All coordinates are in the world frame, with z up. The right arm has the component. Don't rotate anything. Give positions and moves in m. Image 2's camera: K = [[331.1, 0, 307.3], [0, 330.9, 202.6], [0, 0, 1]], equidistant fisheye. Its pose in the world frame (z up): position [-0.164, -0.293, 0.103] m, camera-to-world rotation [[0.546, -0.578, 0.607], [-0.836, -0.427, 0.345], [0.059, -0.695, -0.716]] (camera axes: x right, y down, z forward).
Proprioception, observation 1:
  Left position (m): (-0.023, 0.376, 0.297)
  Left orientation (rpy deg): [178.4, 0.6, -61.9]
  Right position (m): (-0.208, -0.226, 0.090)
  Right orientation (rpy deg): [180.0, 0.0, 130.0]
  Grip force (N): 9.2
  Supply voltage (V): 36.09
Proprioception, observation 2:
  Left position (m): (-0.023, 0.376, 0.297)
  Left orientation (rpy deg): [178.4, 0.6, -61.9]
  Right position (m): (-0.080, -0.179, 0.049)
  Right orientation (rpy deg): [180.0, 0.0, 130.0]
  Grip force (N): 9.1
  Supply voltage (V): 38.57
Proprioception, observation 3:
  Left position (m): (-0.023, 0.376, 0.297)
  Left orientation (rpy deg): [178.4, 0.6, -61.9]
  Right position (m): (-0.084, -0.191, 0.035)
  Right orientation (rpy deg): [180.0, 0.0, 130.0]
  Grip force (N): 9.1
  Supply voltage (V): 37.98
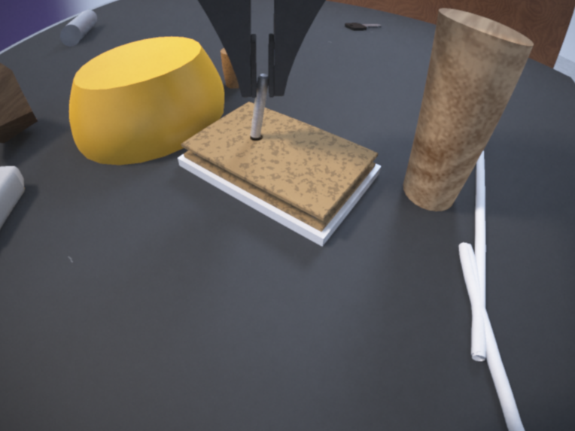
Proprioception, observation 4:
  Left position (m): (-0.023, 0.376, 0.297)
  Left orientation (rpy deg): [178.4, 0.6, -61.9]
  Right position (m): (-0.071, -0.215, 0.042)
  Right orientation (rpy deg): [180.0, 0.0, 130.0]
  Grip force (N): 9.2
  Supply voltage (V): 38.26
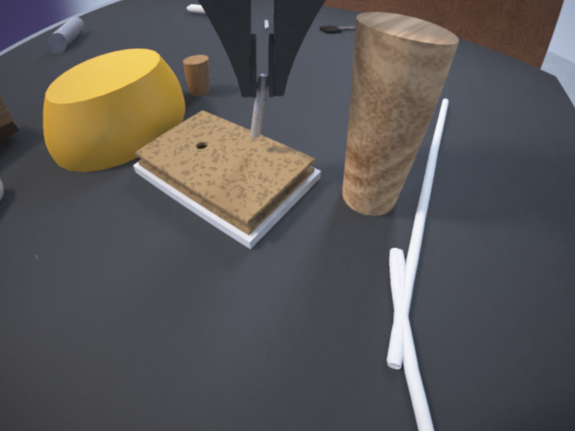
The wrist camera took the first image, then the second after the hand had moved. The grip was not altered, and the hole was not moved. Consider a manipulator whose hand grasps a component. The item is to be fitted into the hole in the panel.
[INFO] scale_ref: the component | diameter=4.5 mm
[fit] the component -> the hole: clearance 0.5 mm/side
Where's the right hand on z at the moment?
0.042 m
